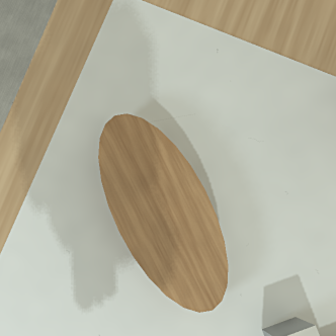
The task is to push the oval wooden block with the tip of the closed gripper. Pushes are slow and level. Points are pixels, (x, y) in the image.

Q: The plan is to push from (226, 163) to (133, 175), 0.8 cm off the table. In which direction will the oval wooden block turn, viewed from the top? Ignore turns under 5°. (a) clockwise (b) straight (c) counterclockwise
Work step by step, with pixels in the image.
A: In the image, it goes mostly left.
The center of mass is at (161, 212).
The push's line passes above the center of mass.
Pushing left, above the center of mass, turns it counterclockwise.
Answer: c
